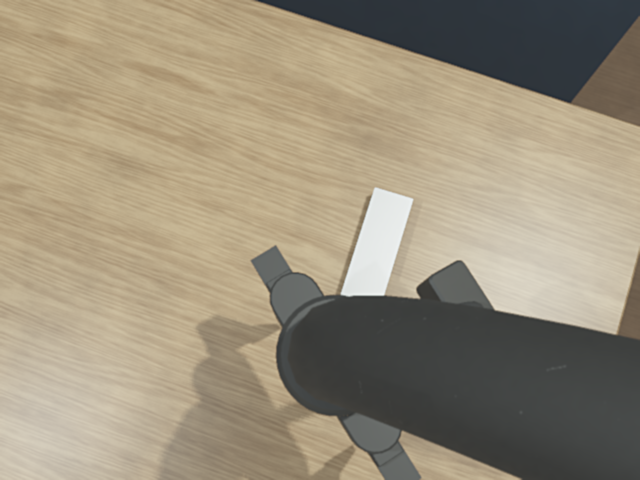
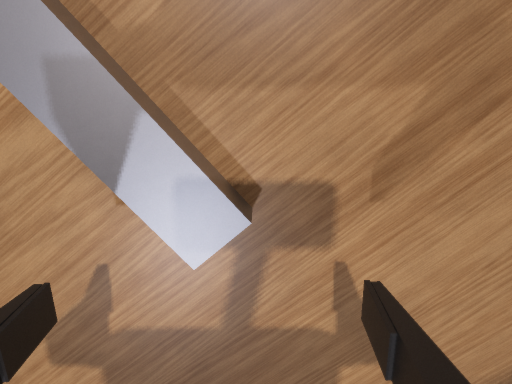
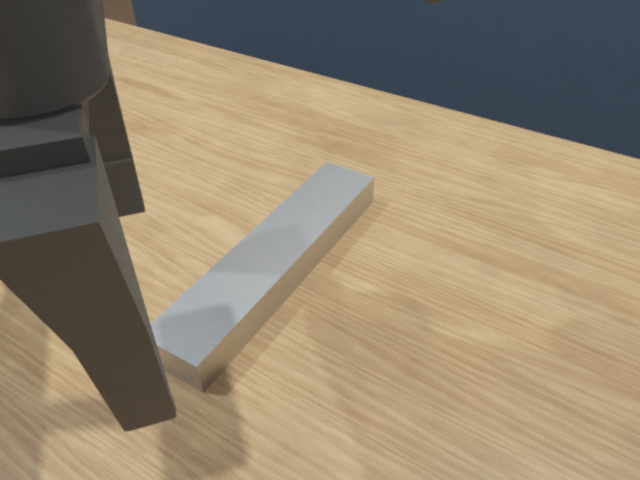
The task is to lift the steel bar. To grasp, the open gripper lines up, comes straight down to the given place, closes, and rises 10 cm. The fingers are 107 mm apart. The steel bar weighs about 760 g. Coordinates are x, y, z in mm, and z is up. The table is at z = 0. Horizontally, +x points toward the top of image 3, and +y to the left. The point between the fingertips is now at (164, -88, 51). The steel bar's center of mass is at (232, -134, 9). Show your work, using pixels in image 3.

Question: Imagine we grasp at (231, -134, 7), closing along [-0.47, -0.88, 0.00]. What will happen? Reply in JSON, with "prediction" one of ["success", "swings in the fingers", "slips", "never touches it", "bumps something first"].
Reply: Open fingertips: (194, 230) and (368, 293)
Their height above the table: 7 mm
Way in: clear.
The fingers overlap it by 11 mm from their tips.
Width at the pads: 33 mm
Once gripped, the pads press on it head-on.
Weight: about 760 g
Center of mass: (275, 257), 1 mm horizontally from the middle of where it's gripped
The pads can hold that.
Answer: {"prediction": "success"}
